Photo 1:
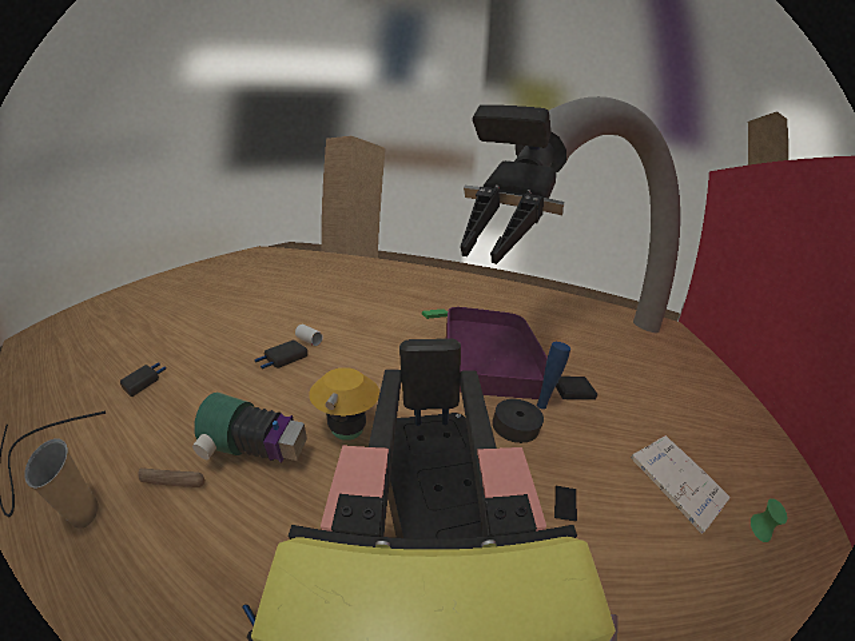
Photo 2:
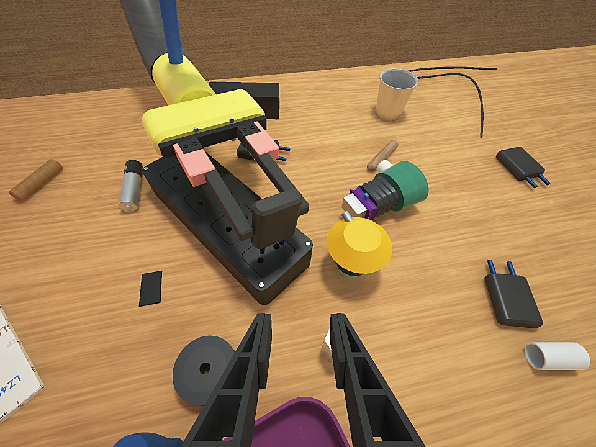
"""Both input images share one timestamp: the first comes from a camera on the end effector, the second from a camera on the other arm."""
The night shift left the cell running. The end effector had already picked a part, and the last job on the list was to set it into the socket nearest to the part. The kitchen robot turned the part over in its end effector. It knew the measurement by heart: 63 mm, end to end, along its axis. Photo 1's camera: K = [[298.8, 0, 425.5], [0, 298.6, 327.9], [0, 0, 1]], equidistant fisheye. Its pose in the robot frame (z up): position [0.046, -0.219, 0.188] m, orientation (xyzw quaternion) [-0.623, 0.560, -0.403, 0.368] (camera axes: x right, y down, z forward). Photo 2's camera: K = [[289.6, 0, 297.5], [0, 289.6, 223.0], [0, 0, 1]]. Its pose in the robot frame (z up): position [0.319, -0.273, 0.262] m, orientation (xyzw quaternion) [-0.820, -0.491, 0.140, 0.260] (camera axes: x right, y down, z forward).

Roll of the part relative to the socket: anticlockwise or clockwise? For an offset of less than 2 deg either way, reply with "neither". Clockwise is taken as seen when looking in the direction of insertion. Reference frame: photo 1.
clockwise
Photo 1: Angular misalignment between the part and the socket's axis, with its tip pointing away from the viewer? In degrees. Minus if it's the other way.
-1
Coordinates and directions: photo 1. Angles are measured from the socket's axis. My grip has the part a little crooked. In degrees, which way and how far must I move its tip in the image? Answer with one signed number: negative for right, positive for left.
7°
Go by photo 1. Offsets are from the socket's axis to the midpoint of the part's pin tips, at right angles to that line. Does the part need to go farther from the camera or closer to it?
Closer to the camera, by 1.8 mm.
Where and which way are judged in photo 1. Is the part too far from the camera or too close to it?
Too far from the camera, by 1.8 mm.
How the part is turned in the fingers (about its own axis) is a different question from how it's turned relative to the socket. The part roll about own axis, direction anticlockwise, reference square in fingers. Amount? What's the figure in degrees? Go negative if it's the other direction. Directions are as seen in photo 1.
0
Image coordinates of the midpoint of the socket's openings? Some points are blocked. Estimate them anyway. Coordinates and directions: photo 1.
(434, 436)
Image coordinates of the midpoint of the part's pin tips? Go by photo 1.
(431, 423)
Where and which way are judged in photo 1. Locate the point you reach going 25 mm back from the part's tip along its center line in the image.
(431, 395)
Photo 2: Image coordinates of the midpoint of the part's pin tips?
(271, 247)
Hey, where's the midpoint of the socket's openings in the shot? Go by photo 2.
(268, 252)
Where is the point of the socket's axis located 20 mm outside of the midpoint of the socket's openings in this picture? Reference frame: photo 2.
(267, 241)
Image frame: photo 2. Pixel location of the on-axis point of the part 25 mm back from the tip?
(274, 231)
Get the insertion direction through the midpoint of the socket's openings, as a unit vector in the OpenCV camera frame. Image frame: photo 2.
[-0.03, 0.56, 0.83]
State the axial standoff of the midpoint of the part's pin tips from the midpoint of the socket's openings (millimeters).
10.1
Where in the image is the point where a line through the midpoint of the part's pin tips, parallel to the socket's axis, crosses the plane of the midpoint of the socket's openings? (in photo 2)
(272, 253)
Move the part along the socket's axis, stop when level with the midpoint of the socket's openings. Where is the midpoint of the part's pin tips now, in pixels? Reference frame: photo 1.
(430, 434)
